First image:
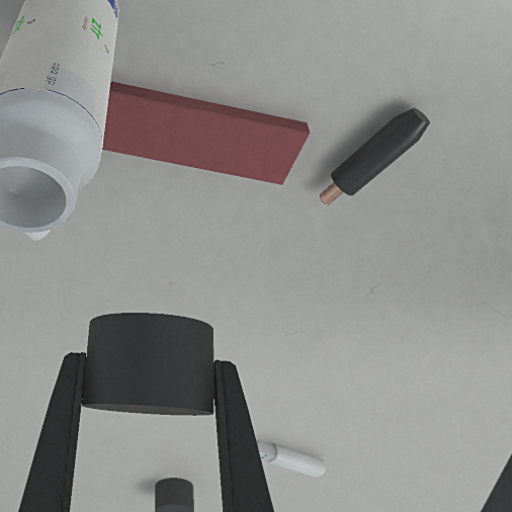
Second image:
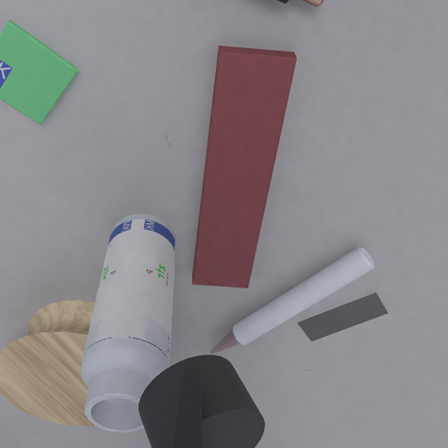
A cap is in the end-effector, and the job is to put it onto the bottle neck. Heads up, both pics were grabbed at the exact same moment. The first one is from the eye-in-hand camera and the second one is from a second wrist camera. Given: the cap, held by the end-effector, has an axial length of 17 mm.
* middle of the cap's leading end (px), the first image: (151, 325)
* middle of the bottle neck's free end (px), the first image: (23, 198)
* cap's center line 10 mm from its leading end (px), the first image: (149, 374)
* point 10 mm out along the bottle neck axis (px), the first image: (13, 234)
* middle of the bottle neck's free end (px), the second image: (119, 414)
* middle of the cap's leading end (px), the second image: (187, 391)
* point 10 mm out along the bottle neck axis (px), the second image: (114, 444)
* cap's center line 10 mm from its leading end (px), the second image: (202, 423)
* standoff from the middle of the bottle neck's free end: 12.0 mm
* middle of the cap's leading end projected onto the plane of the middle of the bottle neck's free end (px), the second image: (188, 354)
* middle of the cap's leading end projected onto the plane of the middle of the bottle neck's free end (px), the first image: (152, 281)
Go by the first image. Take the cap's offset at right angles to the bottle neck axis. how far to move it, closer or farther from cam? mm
closer, 23.0 mm
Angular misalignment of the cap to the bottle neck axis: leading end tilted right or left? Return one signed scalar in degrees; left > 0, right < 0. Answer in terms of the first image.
1
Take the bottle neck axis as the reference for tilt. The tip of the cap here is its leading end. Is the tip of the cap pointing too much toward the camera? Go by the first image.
Yes
